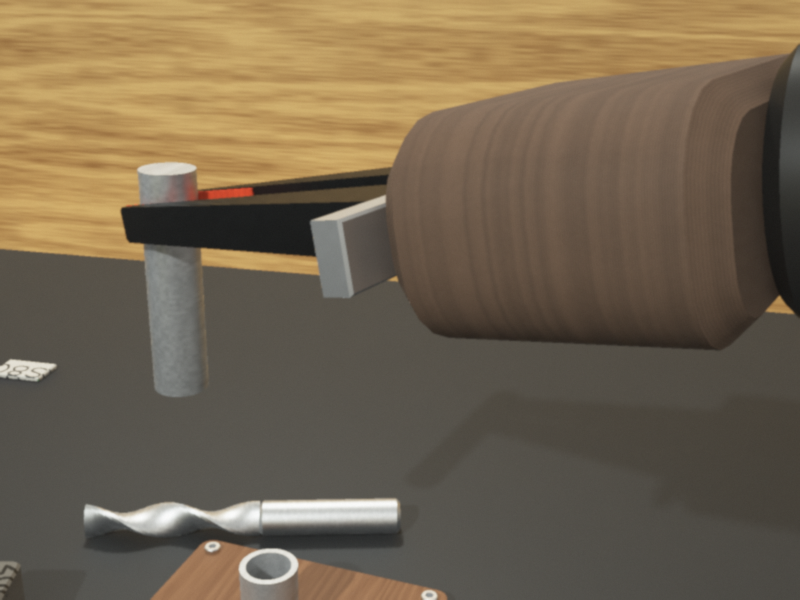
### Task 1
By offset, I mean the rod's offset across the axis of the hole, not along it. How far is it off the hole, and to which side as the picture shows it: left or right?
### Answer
20.7 mm to the left

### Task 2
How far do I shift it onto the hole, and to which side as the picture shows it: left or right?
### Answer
20.7 mm to the right

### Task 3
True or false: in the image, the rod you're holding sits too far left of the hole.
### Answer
True

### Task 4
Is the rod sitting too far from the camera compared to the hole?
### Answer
No

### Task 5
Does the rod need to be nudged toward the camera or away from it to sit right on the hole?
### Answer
Away from it

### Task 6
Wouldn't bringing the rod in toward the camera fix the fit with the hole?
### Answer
No
